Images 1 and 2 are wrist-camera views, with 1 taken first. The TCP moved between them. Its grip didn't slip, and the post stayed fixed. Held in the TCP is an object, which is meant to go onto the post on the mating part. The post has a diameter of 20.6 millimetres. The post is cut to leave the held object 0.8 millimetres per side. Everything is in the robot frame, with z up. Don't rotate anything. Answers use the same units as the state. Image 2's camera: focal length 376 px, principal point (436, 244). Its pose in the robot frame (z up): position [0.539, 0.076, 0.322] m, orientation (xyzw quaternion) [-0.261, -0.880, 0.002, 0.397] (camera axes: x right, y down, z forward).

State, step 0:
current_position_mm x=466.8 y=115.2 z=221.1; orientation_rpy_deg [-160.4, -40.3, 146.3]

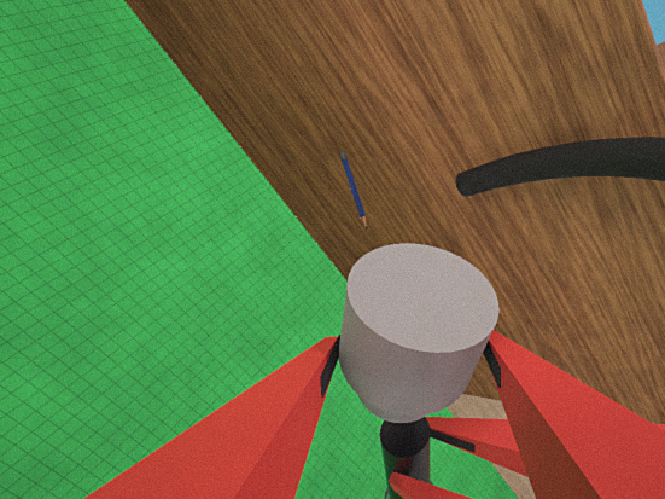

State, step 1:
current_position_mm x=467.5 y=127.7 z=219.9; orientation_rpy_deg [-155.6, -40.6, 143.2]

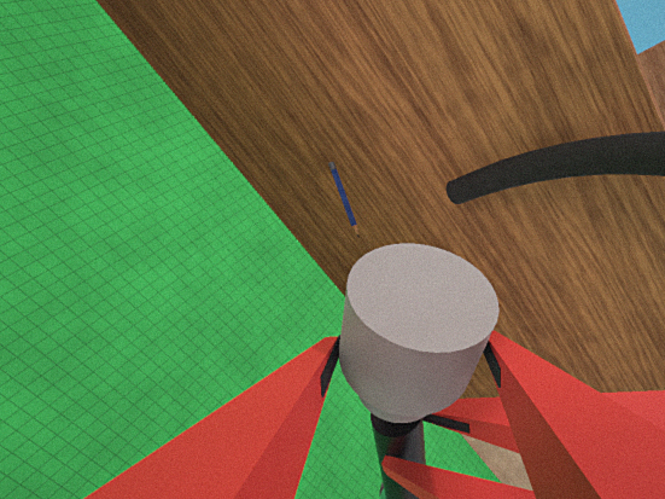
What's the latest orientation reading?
[-155.6, -40.6, 143.2]
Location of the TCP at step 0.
x=466.8 y=115.2 z=221.1
